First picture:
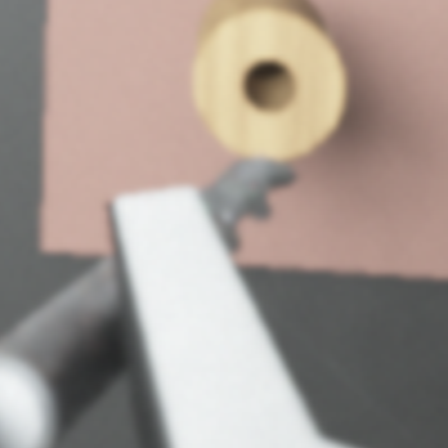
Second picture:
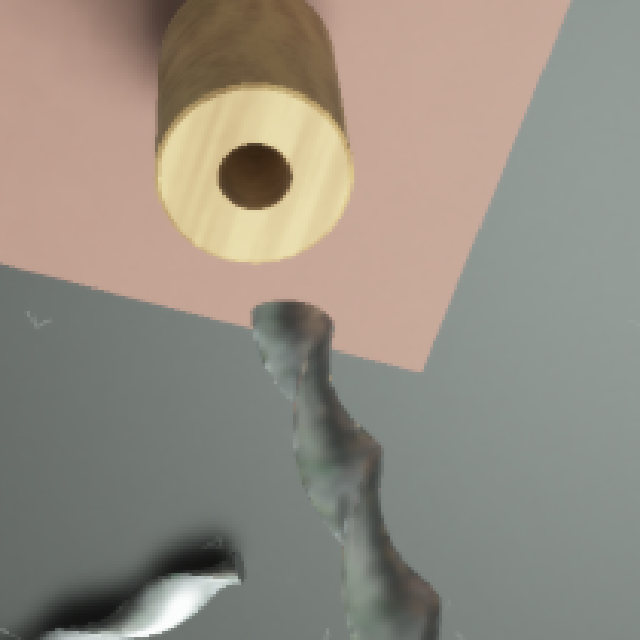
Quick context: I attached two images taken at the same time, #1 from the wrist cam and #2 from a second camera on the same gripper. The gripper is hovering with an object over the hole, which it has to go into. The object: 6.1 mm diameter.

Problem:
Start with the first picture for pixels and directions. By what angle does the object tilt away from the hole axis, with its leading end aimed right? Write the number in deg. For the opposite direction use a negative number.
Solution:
11.4
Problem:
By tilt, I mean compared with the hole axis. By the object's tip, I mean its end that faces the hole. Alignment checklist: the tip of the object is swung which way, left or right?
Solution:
right
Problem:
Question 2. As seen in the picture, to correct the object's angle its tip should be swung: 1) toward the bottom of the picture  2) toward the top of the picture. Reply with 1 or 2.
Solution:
2
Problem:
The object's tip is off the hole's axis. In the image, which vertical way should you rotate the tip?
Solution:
Up
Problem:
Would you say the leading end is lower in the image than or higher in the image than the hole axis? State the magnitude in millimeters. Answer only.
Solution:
lower, 2.8 mm
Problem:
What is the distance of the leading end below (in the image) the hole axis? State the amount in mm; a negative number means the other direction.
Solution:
2.8
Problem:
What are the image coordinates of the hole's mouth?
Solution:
(268, 86)
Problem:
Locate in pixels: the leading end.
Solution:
(267, 176)
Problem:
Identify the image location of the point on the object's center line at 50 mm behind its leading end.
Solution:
(146, 284)
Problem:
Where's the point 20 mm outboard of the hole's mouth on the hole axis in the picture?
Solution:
(274, 123)
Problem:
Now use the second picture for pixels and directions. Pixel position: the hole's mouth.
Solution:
(254, 177)
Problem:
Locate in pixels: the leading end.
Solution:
(288, 314)
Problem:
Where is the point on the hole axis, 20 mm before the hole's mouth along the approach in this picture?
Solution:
(261, 278)
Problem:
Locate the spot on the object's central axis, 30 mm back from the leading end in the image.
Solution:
(383, 582)
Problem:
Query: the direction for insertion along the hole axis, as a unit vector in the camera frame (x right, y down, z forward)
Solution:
[-0.15, -0.46, 0.88]
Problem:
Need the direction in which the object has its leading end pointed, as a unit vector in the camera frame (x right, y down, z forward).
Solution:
[-0.30, -0.56, 0.77]
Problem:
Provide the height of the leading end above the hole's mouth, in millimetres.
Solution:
30.7 mm
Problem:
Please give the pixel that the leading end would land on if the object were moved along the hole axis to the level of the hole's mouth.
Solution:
(274, 152)
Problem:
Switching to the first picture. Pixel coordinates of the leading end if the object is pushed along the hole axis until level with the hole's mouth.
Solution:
(260, 109)
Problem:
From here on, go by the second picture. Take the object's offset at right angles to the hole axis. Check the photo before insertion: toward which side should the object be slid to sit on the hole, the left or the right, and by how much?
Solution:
The left, 1.9 mm
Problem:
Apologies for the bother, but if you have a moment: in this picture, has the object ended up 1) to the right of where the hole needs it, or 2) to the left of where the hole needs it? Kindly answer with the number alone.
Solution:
1
